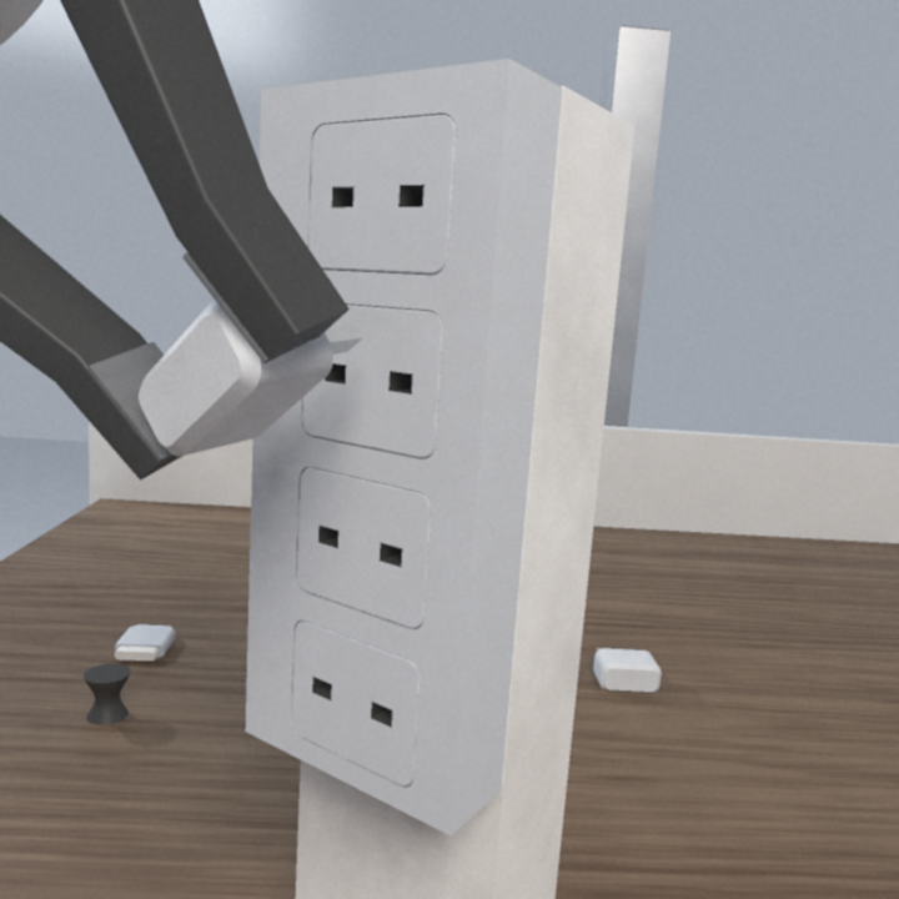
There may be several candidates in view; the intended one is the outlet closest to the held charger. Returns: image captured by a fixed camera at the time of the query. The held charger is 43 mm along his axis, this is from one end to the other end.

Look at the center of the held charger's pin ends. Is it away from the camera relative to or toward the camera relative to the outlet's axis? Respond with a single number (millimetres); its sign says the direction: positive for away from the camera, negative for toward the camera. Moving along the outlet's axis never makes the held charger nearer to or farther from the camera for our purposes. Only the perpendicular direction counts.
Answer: +4
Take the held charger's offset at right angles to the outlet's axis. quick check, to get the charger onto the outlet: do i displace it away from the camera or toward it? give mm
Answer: toward the camera, 4 mm
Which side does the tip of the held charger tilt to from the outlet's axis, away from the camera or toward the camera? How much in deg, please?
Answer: away, 1 degree
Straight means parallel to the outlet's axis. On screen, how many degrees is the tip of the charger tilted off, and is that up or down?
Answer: 5°, up
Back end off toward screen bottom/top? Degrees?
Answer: Toward screen bottom, 5°
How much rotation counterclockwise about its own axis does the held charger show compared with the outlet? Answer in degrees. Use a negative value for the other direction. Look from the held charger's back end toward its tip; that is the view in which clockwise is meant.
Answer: +38
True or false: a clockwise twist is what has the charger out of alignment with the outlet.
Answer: False
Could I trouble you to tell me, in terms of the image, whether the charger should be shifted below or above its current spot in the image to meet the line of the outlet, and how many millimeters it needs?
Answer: Below, 4 mm
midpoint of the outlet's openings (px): (367, 377)
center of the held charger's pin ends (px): (325, 362)
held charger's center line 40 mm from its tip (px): (197, 382)
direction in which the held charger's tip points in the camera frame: [0.55, -0.19, 0.81]
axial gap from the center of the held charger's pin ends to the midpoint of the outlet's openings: 10 mm
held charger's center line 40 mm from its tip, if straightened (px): (194, 366)
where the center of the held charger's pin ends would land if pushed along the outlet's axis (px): (353, 361)
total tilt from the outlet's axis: 5 degrees
